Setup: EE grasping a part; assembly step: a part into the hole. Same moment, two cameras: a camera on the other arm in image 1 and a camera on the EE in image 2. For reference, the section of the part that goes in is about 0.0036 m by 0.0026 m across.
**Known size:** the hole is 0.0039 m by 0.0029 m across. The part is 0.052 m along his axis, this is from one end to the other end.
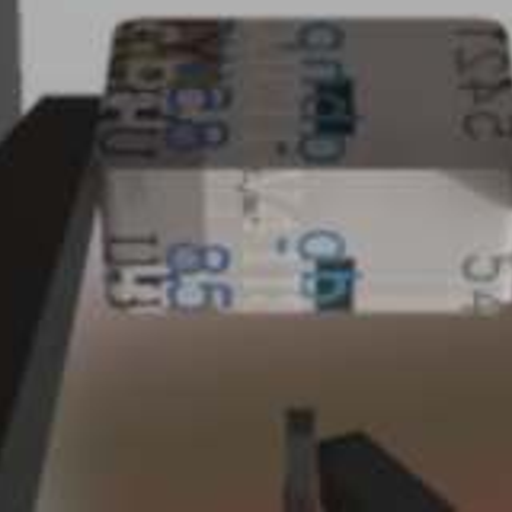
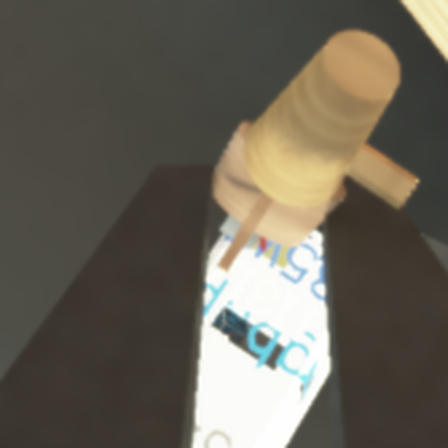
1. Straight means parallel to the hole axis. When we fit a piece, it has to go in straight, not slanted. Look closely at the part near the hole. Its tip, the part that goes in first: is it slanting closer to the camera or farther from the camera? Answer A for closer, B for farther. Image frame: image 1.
B

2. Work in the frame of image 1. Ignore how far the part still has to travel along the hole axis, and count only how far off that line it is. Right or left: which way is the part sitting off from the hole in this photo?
left
